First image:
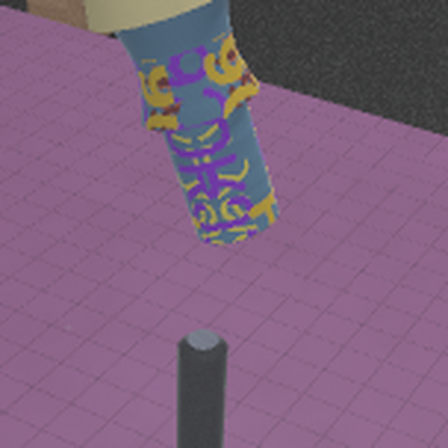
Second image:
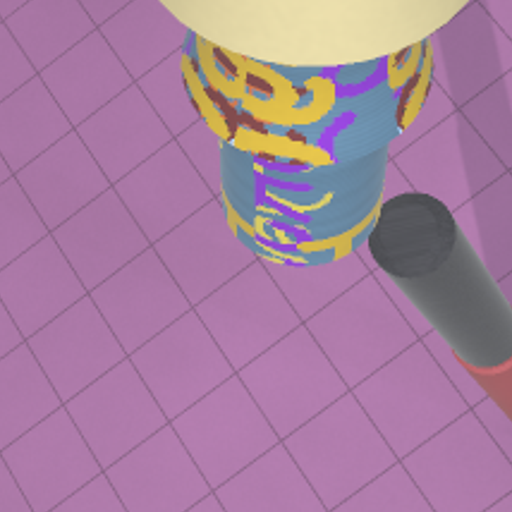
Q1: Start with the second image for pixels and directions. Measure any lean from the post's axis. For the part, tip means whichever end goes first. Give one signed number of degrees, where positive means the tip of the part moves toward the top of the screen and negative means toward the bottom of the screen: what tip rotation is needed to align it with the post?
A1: 13
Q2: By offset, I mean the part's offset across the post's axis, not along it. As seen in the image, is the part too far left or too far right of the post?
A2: Too far left
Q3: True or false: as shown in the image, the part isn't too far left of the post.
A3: False
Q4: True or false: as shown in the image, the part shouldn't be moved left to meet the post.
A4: True
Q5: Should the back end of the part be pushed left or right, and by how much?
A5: Left, 16°
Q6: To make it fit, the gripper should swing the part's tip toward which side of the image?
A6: Right
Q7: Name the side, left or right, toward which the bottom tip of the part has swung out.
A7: left
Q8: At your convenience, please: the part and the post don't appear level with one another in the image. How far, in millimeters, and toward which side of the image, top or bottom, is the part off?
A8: Toward the bottom, 4.0 mm
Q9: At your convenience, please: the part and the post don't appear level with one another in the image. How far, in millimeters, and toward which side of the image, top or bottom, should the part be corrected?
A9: Toward the top, 4.0 mm
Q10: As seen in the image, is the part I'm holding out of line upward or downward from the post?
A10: downward
